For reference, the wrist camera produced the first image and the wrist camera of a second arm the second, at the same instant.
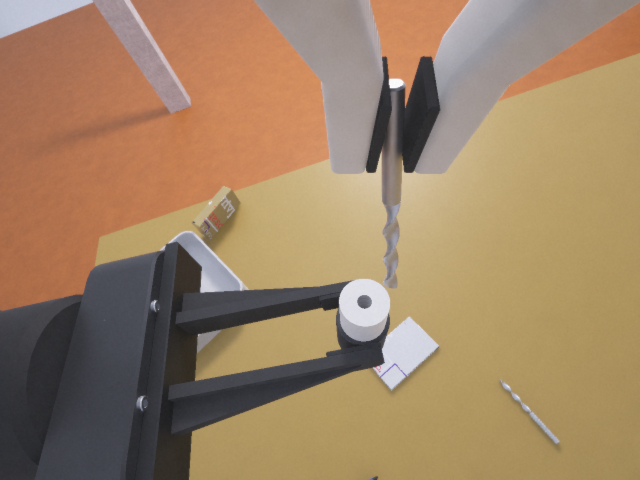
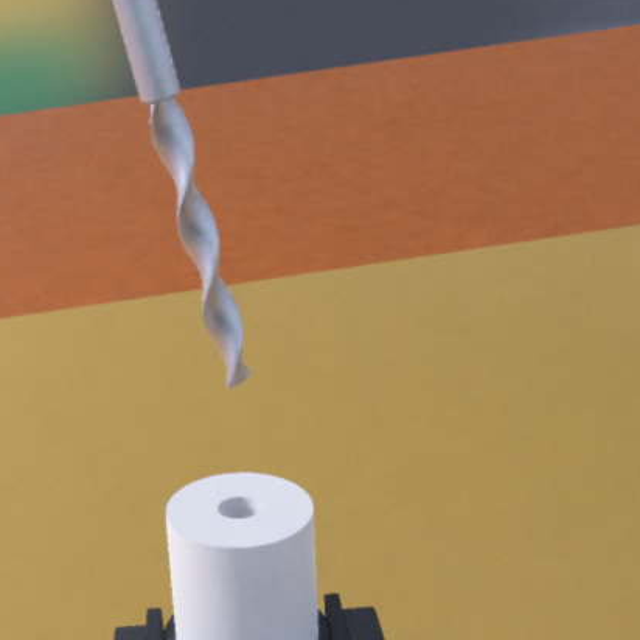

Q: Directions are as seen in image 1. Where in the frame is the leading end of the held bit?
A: [390, 285]
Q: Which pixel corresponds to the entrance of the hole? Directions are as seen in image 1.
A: [364, 301]
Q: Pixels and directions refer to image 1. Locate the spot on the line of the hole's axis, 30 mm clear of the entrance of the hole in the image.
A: [369, 254]
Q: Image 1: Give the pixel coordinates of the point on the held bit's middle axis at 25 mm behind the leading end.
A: [391, 223]
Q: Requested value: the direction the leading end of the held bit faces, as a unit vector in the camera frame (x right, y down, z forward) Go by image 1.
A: [0.13, 0.67, 0.73]
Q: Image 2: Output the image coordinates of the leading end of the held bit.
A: [238, 379]
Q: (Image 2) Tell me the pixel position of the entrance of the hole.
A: [238, 507]
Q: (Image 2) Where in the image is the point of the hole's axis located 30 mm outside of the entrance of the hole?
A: [221, 238]
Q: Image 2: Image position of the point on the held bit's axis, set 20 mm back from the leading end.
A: [192, 210]
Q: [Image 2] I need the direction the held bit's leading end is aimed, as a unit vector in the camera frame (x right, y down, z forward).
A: [0.27, 0.91, 0.30]
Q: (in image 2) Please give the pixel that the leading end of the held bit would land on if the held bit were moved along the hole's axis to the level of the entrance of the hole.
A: [244, 477]
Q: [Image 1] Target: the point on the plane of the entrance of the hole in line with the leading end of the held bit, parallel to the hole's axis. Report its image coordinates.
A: [386, 301]
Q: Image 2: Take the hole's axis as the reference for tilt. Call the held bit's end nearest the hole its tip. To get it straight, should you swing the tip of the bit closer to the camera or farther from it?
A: closer
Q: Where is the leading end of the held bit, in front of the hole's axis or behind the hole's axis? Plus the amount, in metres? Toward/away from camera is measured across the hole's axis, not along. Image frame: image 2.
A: 0.0067 m behind
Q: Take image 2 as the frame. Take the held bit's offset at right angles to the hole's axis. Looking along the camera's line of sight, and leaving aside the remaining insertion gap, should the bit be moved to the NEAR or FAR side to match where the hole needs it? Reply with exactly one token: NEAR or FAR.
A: NEAR
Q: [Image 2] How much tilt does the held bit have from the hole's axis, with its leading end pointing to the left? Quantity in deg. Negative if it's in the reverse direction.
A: -11
